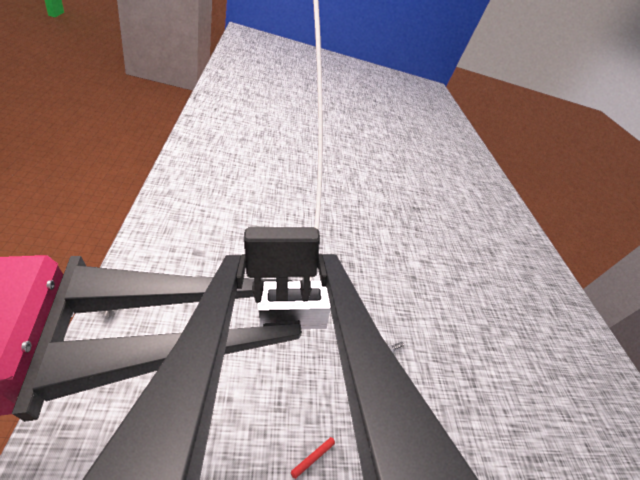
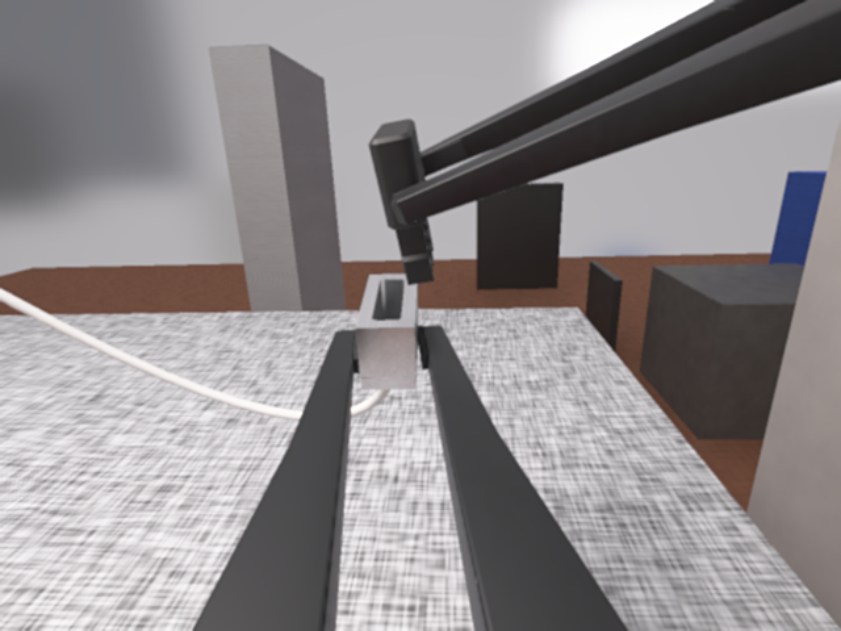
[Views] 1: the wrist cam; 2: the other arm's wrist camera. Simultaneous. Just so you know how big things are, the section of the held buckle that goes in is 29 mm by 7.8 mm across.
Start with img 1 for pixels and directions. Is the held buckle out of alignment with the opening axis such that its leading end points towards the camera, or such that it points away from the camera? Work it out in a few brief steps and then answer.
Leading end at (282, 297)
30 mm back along its center line: (282, 250)
If it were straight, that would be at (282, 259)
The difference has a component of 8.9 px away from the camera
At about 1.7 px/mm, that's 8.9 / 1.7 = 5.2 mm
Its back end leans asin(5.2 / 30) = 10° that way, so its leading end points towards the camera
Final answer: towards
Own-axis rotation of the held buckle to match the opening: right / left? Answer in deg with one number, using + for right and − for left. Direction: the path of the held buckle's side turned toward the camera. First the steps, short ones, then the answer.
Across its leading end, its midline runs from (255, 297) to (307, 296)
Matched to the opening, that would run from (255, 297) to (307, 296)
So it's rolled about 0°
Final answer: 0
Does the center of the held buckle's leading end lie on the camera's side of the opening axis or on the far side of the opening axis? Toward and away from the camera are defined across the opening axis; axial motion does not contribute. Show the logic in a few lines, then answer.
Img 1: leading end at (282, 297), opening at (294, 294)
Img 2: leading end at (421, 265), opening at (389, 298)
Let g be the gap along the axis, d the offset away from img 1's camera, and s the offset to the right in img 1
s ≈ -6.6 mm
In img 1 it looks -1.3 mm out along the axis: 0.56 g + 0.83 d + 0.02 s = -1.3
In img 2 it looks 9.5 mm out along the axis: 0.89 g + 0.06 d + 0.45 s = 9.5
Solving: g = 14.8 mm, d = -11.4 mm
Final answer: camera's side
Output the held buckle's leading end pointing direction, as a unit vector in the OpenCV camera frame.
[-0.08, 0.79, 0.60]
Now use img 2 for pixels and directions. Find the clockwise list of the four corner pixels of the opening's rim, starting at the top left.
(380, 279), (405, 279), (400, 320), (371, 320)
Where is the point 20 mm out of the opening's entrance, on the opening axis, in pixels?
(386, 241)
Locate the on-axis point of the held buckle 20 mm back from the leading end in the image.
(408, 202)
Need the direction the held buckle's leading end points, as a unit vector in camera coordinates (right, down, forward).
[0.18, 0.86, 0.48]
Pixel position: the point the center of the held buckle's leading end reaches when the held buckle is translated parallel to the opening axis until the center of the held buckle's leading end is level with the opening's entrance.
(422, 307)
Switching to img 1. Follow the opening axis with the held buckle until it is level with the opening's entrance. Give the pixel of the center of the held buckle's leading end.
(282, 312)
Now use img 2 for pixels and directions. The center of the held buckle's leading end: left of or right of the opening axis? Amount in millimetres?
10.7 mm right
